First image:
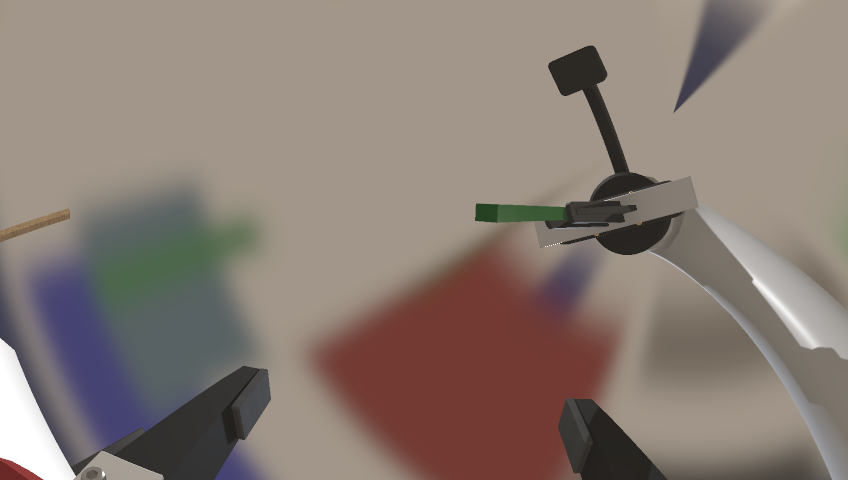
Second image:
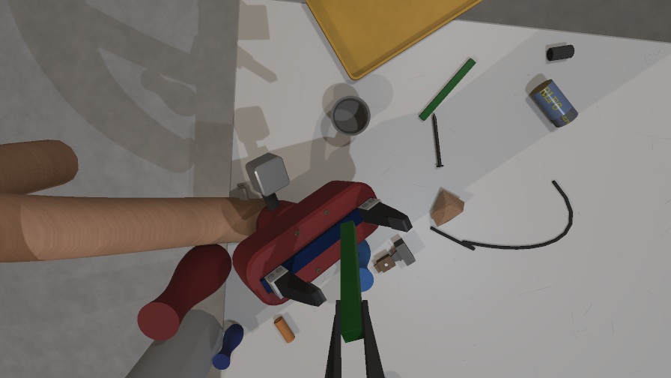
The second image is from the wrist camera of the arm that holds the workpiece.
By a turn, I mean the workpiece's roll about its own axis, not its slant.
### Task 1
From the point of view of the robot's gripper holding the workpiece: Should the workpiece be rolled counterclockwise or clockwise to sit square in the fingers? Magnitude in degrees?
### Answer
19° clockwise

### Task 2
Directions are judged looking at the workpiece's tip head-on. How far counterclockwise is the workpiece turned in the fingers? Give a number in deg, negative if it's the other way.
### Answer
-19

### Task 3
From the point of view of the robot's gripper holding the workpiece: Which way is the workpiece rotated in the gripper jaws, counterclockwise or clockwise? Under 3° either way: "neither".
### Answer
counterclockwise

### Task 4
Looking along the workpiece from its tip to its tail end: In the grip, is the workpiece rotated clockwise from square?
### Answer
yes
